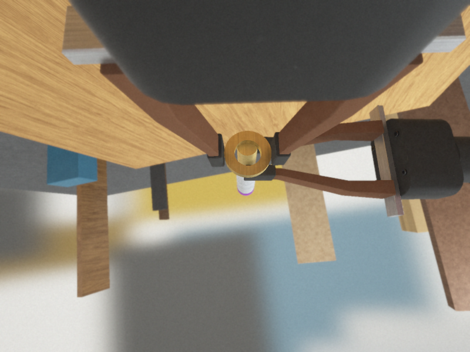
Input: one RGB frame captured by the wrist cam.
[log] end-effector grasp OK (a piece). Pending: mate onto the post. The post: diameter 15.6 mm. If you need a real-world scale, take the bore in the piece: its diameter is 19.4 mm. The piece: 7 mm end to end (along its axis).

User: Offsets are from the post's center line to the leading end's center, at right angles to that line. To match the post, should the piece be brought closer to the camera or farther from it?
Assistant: Farther

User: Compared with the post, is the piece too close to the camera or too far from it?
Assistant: Too close
